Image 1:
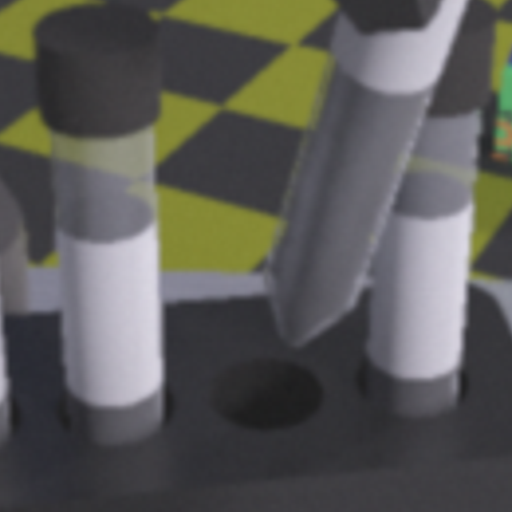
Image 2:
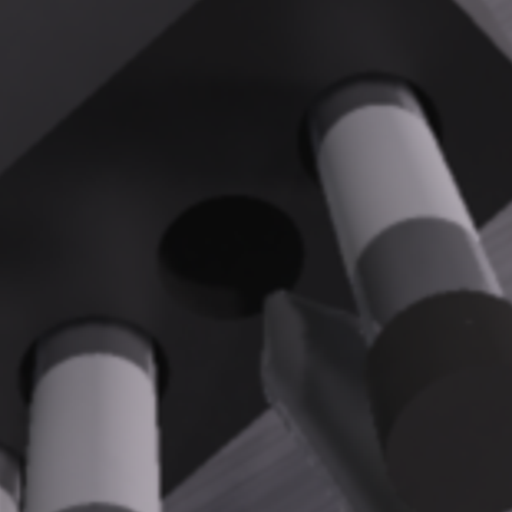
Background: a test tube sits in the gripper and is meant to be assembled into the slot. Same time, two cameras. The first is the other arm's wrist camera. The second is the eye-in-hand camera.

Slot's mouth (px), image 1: (266, 393)
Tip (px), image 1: (292, 337)
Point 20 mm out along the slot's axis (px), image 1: (267, 272)
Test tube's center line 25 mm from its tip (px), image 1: (335, 209)
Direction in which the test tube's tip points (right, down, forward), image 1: [-0.22, 0.69, 0.70]
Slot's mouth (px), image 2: (231, 258)
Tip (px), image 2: (278, 303)
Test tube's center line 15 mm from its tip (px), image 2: (338, 387)
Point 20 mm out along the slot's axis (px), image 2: (245, 357)
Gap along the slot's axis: 11 mm
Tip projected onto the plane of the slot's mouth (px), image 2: (268, 253)
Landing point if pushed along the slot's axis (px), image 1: (291, 402)

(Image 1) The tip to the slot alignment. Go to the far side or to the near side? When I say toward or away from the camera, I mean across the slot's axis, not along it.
Far side

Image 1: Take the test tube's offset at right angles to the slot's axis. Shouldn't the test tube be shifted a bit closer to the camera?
No

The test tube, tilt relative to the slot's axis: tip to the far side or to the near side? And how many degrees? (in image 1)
Far side, 14.3°

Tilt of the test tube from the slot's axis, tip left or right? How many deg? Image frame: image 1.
Left, 11.1°

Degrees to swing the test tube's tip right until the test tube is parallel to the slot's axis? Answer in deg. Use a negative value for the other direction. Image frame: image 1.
11.1

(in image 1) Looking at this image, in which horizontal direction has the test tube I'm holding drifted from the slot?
To the right.

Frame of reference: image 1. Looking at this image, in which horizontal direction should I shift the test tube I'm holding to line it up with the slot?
To the left.

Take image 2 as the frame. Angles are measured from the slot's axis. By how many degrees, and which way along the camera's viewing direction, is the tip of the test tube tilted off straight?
7.8° toward the camera
